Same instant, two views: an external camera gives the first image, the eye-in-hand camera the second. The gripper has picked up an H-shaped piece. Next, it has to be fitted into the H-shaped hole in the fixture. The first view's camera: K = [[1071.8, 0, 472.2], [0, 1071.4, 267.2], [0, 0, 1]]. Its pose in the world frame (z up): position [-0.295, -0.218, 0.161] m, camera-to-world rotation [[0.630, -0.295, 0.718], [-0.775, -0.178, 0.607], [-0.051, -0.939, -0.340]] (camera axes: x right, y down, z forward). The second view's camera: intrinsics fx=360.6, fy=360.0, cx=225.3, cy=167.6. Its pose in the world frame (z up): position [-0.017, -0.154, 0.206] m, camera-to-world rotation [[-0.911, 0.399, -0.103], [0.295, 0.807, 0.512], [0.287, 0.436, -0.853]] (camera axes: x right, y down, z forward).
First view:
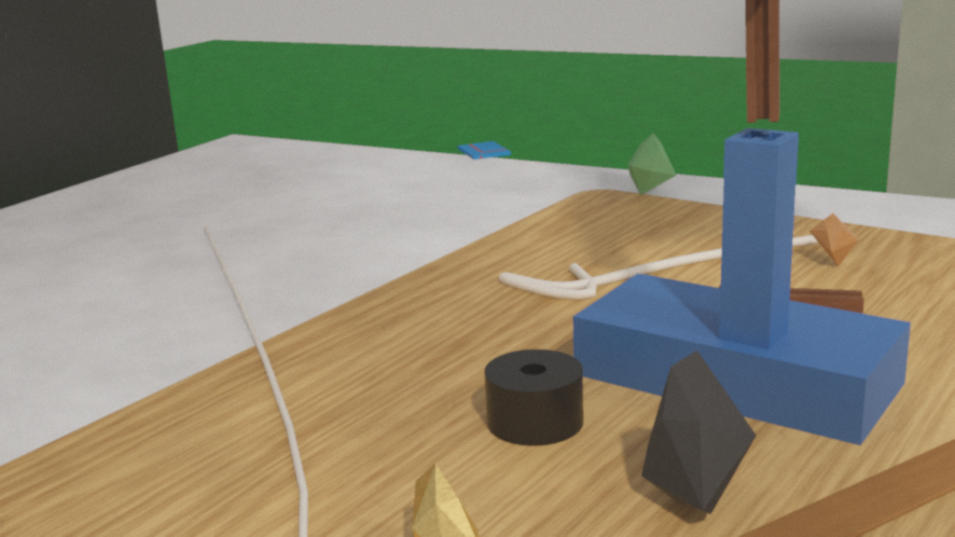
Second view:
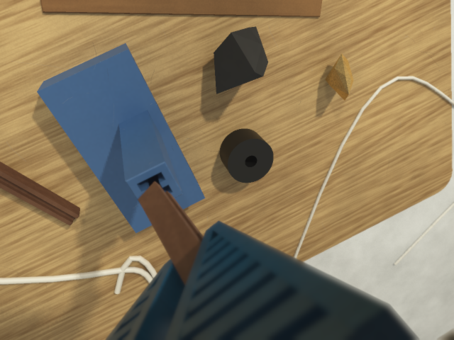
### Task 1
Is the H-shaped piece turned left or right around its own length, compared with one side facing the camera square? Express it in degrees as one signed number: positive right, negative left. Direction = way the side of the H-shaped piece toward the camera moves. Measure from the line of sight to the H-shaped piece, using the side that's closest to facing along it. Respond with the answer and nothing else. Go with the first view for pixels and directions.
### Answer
-3
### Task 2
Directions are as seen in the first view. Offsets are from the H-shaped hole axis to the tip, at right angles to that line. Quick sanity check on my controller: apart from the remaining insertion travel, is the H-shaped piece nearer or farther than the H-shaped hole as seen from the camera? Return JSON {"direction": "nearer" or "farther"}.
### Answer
{"direction": "farther"}
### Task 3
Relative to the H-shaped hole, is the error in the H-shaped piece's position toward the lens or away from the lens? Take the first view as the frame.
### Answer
Away from the lens
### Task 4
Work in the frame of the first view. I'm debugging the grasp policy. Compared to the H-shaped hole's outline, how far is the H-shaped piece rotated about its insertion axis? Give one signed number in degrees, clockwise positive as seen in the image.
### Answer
-18°
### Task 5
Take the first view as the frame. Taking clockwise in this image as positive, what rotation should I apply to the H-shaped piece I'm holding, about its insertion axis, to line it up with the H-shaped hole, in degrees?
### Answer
+18°
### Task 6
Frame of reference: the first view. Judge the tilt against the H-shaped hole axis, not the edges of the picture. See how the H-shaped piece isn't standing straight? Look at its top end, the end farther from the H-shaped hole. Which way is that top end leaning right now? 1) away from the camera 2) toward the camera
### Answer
2
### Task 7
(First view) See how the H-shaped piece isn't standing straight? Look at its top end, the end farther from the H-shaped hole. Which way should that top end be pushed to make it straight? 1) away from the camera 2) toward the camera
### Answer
1
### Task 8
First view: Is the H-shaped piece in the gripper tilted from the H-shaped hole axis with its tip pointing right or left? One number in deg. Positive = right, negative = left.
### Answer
3
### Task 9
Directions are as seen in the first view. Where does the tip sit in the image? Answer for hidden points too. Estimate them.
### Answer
(763,117)
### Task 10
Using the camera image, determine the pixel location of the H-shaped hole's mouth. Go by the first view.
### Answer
(761,135)
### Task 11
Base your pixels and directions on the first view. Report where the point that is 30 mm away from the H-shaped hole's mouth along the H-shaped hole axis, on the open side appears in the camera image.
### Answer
(766,32)
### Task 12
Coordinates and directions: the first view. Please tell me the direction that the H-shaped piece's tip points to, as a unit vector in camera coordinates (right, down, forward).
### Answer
[0.14, 0.87, 0.47]
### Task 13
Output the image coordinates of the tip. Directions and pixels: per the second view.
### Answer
(154,196)
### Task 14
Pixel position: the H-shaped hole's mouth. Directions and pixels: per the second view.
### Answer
(155,188)
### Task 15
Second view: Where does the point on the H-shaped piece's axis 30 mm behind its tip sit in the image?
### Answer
(181,237)
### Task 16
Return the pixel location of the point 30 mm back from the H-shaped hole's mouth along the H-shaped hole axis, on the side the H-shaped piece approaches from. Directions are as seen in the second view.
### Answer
(166,235)
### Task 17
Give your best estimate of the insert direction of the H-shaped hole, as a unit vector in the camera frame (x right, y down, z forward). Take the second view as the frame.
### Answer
[-0.29, -0.44, 0.85]
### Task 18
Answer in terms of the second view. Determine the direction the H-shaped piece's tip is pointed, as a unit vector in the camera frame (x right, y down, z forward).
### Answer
[-0.43, -0.34, 0.84]
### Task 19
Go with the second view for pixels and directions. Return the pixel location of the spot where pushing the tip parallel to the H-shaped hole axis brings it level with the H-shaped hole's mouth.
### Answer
(153,189)
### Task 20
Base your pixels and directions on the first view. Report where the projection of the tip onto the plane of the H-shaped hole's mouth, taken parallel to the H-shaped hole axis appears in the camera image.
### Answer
(762,134)
